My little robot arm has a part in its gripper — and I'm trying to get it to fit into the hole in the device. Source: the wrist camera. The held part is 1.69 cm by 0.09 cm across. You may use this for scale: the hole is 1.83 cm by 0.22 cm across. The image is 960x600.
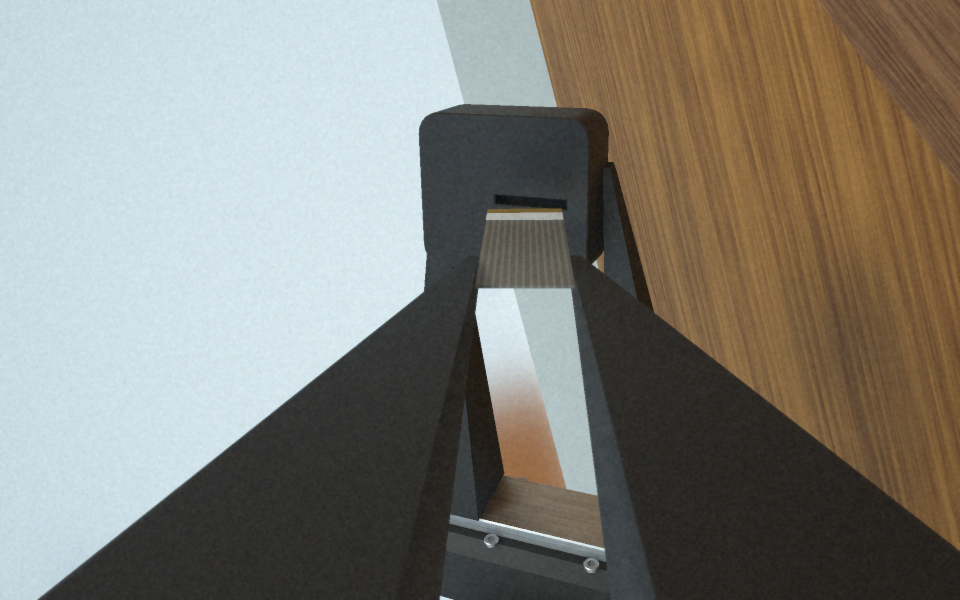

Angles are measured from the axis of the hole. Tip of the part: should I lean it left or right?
Right.
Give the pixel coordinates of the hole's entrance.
[529, 202]
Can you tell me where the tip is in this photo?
[524, 210]
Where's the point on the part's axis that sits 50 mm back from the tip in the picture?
[524, 276]
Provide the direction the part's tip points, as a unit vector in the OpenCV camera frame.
[0.05, -0.33, 0.94]
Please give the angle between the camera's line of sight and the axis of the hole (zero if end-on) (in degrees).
25°
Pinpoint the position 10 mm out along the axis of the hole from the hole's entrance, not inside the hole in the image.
[514, 212]
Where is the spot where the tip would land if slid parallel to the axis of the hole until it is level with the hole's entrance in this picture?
[538, 201]
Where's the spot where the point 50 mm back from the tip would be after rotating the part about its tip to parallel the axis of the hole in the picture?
[424, 276]
